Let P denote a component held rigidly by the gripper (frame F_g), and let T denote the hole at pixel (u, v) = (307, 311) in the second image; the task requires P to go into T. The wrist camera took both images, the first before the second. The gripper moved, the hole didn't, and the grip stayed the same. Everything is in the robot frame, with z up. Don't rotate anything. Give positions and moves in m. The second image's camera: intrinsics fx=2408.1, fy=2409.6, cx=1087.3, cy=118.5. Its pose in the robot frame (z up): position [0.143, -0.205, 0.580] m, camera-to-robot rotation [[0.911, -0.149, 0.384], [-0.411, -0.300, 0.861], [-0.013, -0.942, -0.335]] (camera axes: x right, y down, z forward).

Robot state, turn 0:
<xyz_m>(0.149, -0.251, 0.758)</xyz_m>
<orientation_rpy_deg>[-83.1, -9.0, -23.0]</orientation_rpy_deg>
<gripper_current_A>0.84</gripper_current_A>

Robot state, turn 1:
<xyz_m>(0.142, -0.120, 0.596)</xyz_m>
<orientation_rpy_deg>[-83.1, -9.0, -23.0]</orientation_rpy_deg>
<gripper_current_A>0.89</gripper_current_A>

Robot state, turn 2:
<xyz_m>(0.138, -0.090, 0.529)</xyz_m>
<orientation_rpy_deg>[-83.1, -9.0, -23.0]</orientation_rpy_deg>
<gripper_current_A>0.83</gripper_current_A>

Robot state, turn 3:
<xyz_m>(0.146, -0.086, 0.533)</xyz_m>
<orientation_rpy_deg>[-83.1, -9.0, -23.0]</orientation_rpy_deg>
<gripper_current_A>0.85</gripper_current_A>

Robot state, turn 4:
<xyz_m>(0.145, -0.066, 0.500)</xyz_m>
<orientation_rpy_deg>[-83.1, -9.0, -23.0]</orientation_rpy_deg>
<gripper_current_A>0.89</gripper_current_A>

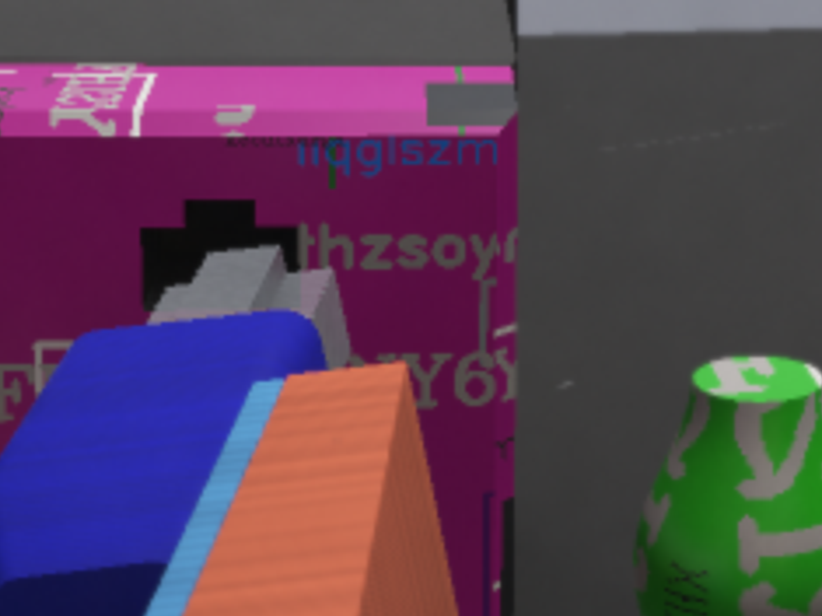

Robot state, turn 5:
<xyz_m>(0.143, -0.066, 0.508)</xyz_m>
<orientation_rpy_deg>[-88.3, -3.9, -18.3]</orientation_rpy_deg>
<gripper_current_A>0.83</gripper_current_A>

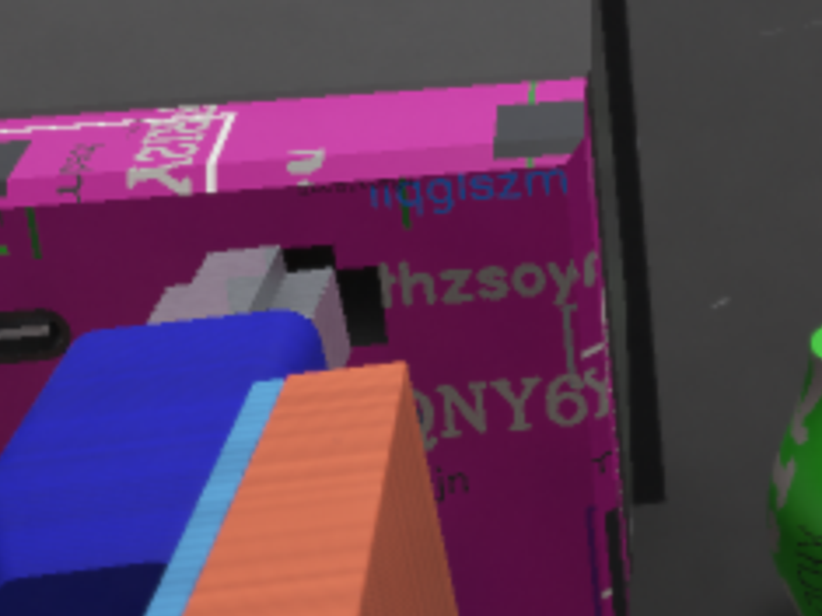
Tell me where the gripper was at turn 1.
(0.142, -0.120, 0.596)

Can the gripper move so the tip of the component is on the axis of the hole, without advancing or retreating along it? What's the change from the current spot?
(0.000, 0.000, -0.009)
